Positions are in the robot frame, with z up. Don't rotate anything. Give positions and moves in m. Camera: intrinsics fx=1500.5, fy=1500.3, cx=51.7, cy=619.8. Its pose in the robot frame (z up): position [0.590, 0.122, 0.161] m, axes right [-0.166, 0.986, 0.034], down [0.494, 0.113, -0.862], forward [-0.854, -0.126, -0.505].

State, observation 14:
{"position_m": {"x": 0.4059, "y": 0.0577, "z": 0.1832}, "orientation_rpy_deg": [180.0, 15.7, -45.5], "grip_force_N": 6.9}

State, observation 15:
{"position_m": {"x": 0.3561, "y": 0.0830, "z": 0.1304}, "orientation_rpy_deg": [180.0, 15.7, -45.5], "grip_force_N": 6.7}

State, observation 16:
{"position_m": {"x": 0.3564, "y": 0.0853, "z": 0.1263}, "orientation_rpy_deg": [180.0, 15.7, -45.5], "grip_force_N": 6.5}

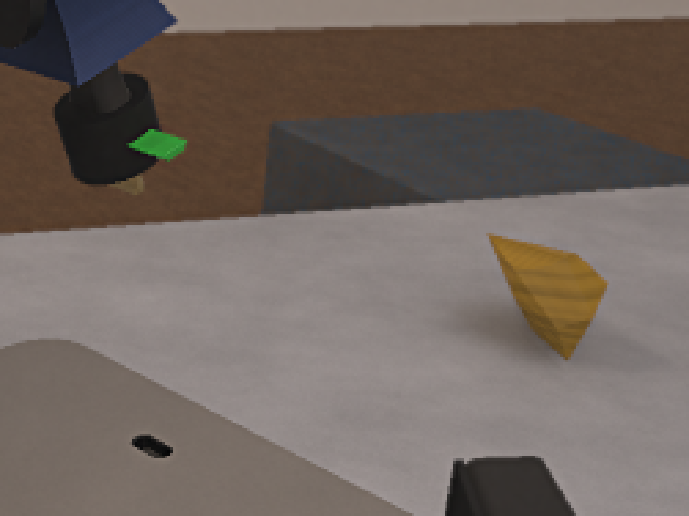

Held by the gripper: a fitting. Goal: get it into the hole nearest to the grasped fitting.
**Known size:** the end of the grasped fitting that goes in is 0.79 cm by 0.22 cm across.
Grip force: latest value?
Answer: 6.5 N
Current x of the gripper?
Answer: 0.3564
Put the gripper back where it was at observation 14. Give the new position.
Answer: {"x": 0.4059, "y": 0.0577, "z": 0.1832}
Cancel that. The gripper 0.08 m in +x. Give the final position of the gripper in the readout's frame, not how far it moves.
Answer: {"x": 0.4364, "y": 0.0853, "z": 0.1263}
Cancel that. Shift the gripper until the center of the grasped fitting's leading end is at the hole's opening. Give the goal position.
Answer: {"x": 0.3409, "y": 0.0910, "z": 0.0750}
